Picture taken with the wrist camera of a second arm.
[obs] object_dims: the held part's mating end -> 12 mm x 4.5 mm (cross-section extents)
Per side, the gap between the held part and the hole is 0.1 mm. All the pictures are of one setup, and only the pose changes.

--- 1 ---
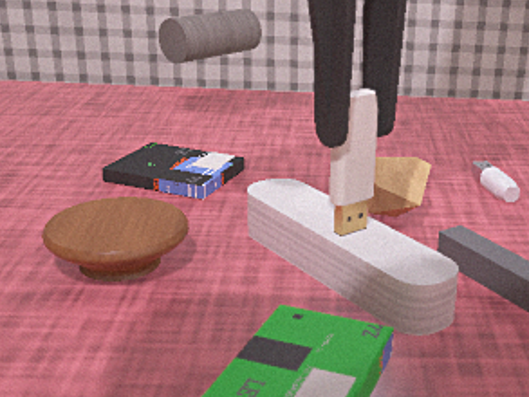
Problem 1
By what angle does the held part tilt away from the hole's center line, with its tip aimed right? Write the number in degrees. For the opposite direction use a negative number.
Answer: 0
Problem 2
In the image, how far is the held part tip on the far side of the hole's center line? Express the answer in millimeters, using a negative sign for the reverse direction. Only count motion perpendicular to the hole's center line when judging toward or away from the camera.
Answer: 0.0
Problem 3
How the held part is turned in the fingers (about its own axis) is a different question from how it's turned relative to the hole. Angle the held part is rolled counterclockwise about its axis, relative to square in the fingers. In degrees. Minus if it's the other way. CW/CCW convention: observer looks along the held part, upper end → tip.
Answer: 0
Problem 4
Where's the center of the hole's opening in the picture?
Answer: (350, 230)
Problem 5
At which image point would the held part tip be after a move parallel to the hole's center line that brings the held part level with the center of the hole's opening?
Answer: (350, 230)

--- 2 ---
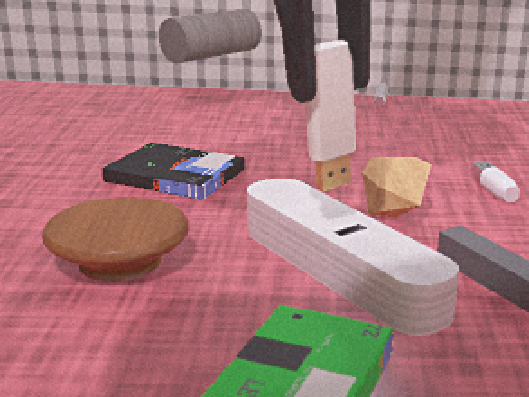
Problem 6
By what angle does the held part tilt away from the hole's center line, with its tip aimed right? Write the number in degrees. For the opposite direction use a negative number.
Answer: 4
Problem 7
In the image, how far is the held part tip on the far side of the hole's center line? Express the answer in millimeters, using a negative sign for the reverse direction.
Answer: 2.2
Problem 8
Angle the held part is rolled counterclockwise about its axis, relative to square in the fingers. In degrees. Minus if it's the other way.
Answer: 0
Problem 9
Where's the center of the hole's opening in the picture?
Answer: (350, 230)
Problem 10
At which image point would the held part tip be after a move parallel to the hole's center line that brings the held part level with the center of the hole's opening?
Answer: (333, 226)

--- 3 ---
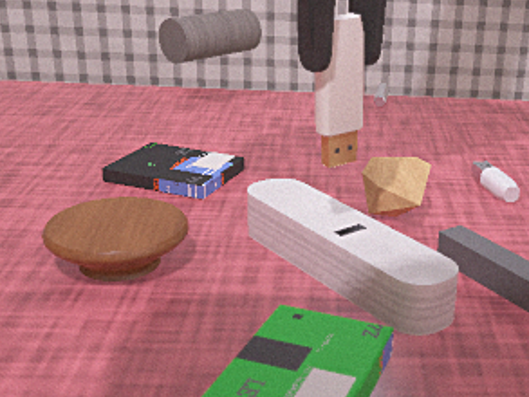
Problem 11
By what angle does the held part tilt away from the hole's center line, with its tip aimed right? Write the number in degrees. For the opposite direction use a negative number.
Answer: 2
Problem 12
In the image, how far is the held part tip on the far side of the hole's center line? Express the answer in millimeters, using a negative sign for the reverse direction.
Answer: 1.6
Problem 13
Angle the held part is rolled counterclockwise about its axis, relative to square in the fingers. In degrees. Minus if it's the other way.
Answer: -4
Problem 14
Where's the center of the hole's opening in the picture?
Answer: (350, 230)
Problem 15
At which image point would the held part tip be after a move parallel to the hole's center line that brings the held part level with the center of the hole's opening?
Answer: (337, 227)

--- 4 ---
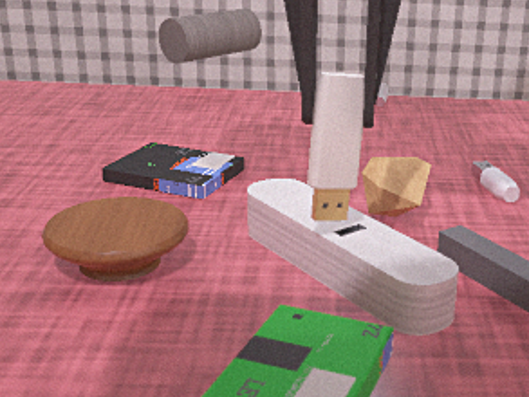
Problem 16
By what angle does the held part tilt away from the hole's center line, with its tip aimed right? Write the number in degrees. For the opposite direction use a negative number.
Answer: -3
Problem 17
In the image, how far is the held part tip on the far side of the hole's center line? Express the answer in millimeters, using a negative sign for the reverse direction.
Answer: -6.0
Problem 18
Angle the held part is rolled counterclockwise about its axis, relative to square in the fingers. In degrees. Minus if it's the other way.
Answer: 24
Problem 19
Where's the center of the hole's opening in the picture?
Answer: (350, 230)
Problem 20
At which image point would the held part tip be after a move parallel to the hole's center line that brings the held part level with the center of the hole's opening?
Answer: (328, 236)

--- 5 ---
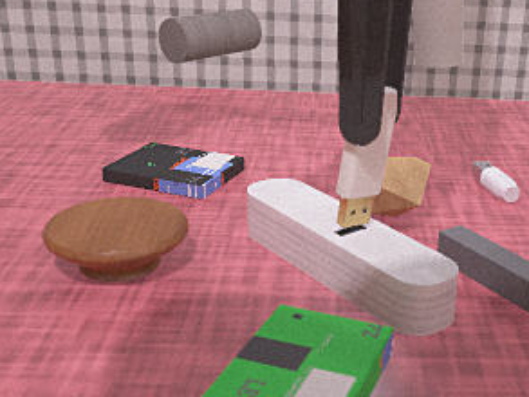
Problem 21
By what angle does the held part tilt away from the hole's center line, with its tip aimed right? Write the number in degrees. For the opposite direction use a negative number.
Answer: -7
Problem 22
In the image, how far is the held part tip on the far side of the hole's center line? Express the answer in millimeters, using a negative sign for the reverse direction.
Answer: 1.5
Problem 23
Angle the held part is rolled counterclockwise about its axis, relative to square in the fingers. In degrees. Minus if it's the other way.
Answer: -31
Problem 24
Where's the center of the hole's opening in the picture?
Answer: (350, 230)
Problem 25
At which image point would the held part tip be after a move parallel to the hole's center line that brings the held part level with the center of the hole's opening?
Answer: (352, 228)
